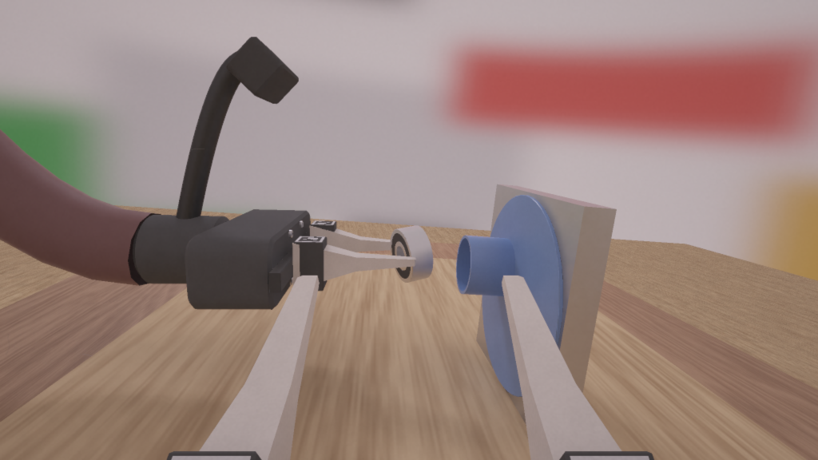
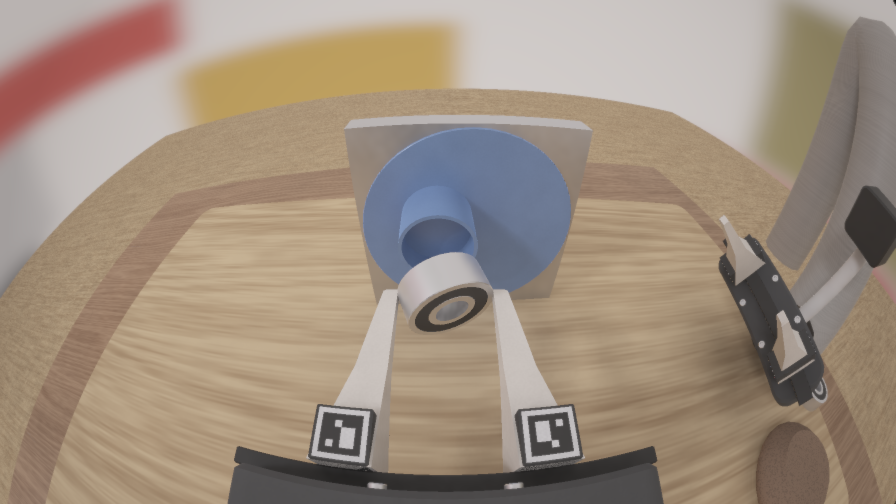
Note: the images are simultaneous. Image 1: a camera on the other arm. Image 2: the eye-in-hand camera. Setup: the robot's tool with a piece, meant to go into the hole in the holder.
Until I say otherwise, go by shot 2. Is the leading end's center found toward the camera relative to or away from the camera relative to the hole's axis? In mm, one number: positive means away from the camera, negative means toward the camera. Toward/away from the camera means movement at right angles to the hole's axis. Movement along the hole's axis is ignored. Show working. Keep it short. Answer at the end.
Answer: Shot 2: leading end at (439, 282), hole at (437, 248)
Shot 1: leading end at (420, 251), hole at (463, 264)
Let g be the gap along the axis, d the offset away from shot 2's camera, and s the offset to the right in shot 2
s ≈ 0.0 mm
In shot 2 it looks 14.0 mm out along the axis: 0.63 g + 0.78 d = 14.0
In shot 1 it looks 29.3 mm out along the axis: 0.97 g + 0.06 d - 0.25 s = 29.3
Solving: g = 30.6 mm, d = -6.8 mm
=> -6.8
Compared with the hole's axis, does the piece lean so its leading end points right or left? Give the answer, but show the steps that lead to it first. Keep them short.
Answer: Leading end at (439, 282)
10 mm back along its center line: (447, 301)
If it were straight, that would be at (439, 300)
The difference has a component of 7.9 px right
At about 2.51 px/mm, that's 7.9 / 2.51 = 3.1 mm
Its rear end leans asin(3.1 / 10) = 18° that way, so its leading end points left
=> Left
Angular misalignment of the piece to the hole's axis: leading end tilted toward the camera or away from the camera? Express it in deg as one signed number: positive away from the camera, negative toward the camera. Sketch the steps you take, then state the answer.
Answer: Leading end at (439, 282)
10 mm back along its center line: (447, 301)
If it were straight, that would be at (439, 300)
The difference has a component of 3.0 px away from the camera
At about 1.66 px/mm, that's 3.0 / 1.66 = 1.8 mm
Its rear end leans asin(1.8 / 10) = 10° that way, so its leading end points toward the camera
=> -10
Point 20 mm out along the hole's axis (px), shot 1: (434, 262)
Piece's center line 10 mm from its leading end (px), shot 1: (407, 254)
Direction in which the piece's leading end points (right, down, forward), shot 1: [0.90, -0.17, 0.40]
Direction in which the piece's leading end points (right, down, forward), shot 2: [-0.36, -0.73, 0.59]
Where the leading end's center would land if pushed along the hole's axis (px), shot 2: (437, 238)
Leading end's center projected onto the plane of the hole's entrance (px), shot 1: (464, 254)
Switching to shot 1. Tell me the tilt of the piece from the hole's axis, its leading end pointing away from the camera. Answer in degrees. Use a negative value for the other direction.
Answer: 16
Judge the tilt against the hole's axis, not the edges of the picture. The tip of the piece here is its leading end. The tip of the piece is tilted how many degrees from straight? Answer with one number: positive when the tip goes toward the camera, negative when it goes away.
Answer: -16°
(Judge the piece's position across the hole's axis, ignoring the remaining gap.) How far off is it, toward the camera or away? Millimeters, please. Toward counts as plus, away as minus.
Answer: +1.6 mm
